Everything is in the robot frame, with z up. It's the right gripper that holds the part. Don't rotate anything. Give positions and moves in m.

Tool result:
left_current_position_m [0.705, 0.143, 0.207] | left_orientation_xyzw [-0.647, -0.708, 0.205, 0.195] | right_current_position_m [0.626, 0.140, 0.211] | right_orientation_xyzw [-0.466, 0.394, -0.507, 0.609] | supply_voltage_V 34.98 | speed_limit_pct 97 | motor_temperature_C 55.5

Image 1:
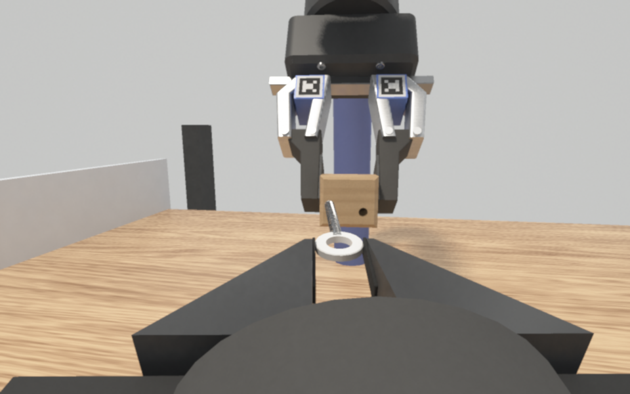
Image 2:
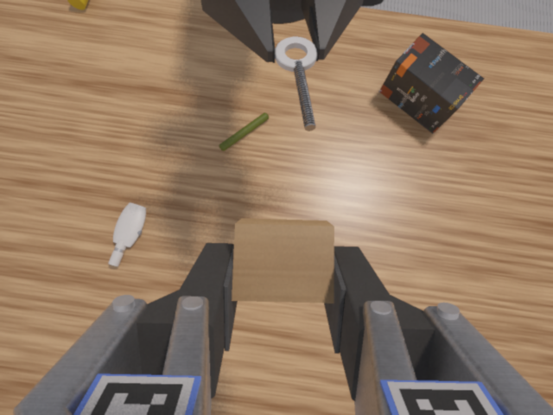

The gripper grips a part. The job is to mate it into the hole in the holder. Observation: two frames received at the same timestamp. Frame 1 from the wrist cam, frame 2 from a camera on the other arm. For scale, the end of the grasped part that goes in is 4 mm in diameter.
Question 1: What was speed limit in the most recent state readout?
97%
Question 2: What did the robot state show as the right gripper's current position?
[0.626, 0.140, 0.211]
